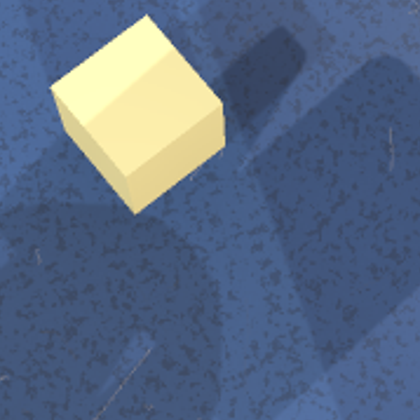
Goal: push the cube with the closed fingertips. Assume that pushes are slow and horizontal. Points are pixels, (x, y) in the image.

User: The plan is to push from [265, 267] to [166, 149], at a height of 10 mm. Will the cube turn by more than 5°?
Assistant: No.
